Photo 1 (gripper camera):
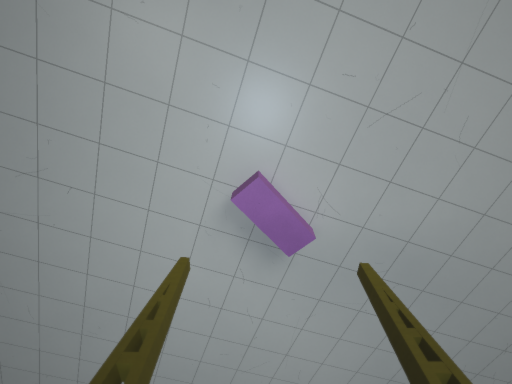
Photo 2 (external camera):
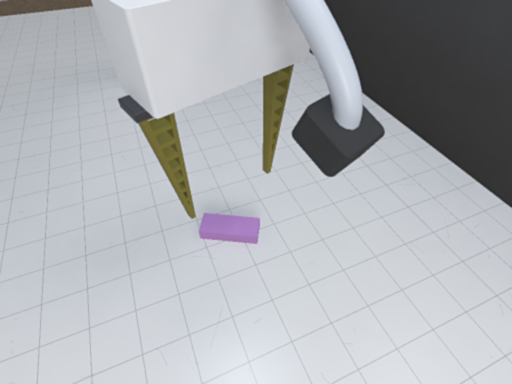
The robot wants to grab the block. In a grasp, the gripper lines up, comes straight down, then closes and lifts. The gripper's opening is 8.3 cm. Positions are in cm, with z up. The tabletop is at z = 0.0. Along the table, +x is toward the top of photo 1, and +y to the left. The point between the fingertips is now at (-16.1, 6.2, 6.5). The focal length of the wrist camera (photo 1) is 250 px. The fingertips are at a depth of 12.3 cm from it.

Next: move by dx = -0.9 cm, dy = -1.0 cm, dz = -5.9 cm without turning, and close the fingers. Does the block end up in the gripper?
Yes

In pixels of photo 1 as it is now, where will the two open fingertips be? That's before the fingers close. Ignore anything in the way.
(225, 219) and (340, 222)

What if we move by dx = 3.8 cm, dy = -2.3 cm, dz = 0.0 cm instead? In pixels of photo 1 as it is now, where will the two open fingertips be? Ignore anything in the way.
(234, 191) and (427, 197)

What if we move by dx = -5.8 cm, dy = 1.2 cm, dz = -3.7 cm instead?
(194, 293) and (309, 297)

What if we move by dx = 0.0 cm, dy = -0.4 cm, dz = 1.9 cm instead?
(188, 293) and (385, 299)

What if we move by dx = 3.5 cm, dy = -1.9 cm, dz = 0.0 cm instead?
(223, 199) and (413, 205)

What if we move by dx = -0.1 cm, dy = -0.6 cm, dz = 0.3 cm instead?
(201, 269) and (373, 274)

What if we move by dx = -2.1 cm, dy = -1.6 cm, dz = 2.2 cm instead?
(217, 332) and (403, 338)

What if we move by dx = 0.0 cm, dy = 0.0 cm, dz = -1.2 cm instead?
(195, 248) and (350, 253)

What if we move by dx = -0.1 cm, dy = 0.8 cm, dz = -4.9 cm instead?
(196, 216) and (319, 220)
